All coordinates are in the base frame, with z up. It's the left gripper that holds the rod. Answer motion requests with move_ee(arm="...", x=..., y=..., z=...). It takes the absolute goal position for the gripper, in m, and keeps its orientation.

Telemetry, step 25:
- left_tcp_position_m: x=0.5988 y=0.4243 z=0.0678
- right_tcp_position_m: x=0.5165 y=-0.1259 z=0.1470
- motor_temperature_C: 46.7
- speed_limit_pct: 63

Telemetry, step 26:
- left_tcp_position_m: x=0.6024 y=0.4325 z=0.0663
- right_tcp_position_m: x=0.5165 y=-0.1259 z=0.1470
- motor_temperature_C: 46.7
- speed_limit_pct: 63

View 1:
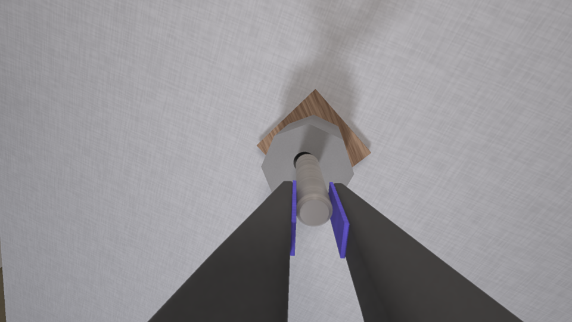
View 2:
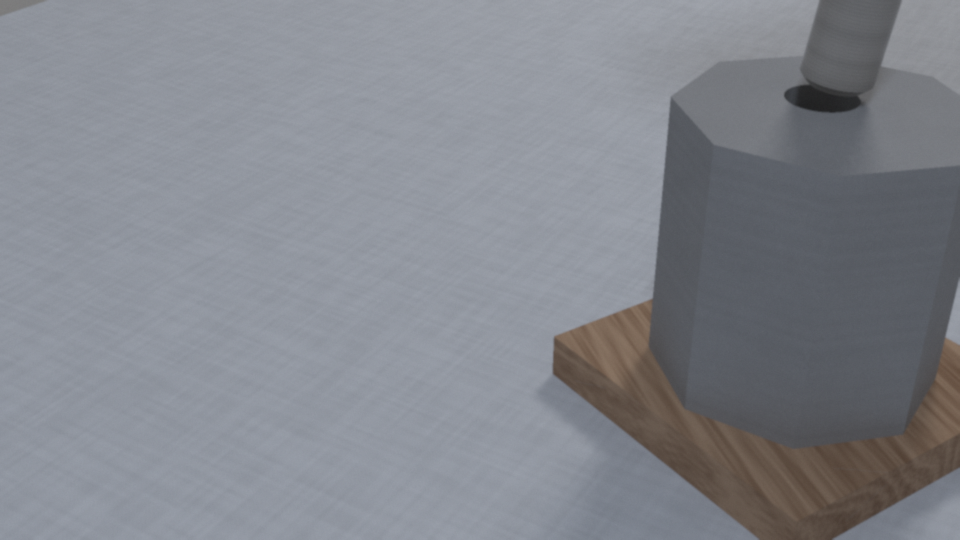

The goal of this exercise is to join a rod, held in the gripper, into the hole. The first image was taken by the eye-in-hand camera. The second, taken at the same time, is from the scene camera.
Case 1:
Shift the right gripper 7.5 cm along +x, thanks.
move_ee(arm="right", x=0.5915, y=-0.1259, z=0.1470)
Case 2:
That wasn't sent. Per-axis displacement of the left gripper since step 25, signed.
x=0.0036 y=0.0082 z=-0.0015
